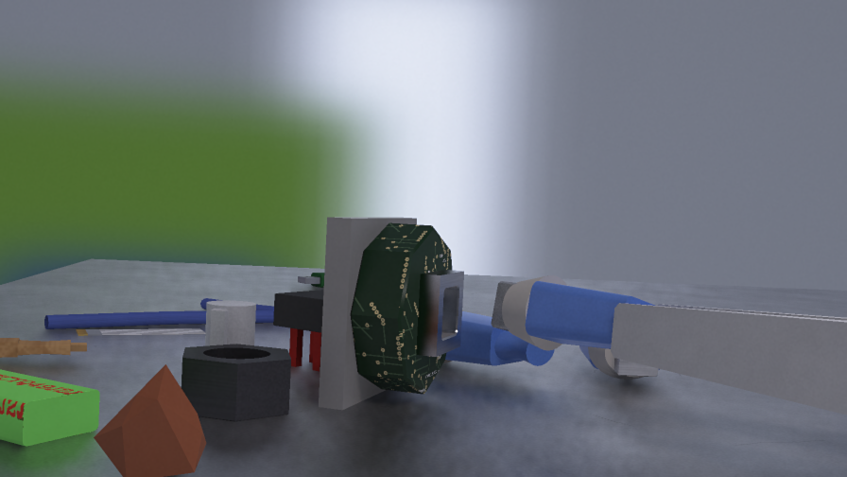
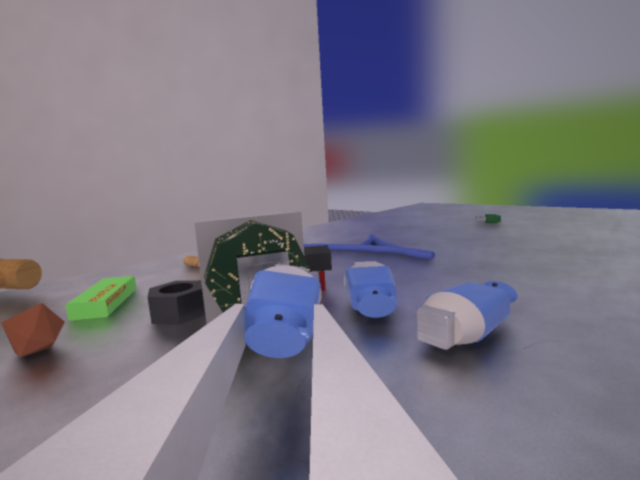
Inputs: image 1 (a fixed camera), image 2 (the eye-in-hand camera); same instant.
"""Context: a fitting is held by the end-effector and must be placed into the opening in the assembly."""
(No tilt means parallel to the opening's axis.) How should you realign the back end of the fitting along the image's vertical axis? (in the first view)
Tilt it up

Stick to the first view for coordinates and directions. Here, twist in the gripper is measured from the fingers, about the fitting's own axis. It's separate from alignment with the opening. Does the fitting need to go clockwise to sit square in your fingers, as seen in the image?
No

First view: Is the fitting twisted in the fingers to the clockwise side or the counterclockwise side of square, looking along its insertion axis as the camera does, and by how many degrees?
the clockwise side, 8 degrees

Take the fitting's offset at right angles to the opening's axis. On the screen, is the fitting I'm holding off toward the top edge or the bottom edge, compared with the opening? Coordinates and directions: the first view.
top

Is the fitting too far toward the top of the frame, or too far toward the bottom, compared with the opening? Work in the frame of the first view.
Too far toward the top

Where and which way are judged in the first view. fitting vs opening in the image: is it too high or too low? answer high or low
high

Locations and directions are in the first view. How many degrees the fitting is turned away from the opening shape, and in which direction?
12° clockwise

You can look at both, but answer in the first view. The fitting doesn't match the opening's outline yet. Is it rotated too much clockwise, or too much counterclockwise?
It's rotated too much clockwise.

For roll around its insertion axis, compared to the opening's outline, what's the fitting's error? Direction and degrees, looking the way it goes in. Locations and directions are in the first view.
Clockwise 12°

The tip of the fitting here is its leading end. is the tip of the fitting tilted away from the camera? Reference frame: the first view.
yes

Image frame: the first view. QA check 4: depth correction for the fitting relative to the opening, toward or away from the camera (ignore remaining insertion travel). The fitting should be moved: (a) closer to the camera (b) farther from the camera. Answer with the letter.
a
